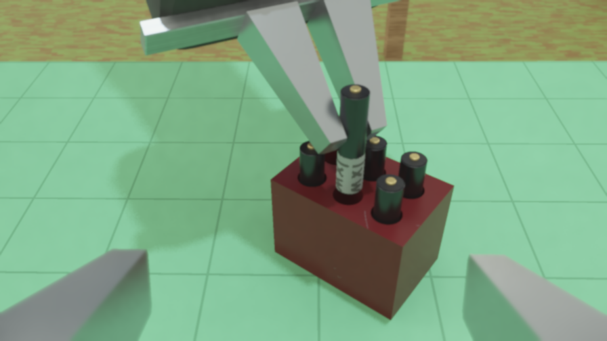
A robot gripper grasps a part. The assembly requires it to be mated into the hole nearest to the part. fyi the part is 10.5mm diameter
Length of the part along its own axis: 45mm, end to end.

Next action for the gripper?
It's lined up and straight, so push it straight in.
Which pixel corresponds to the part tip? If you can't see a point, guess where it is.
(349, 185)
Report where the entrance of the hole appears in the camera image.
(347, 194)
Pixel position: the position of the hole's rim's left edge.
(332, 193)
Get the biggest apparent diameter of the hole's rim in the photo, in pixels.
31 px
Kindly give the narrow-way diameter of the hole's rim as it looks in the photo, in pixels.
20 px
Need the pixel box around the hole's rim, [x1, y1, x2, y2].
[332, 184, 363, 205]
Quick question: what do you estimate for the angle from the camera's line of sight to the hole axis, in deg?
48°
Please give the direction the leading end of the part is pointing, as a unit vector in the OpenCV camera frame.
[0.01, 0.77, 0.64]
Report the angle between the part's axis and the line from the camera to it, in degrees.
49°
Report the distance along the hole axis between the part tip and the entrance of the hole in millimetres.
4 mm
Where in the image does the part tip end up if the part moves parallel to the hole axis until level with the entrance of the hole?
(348, 193)
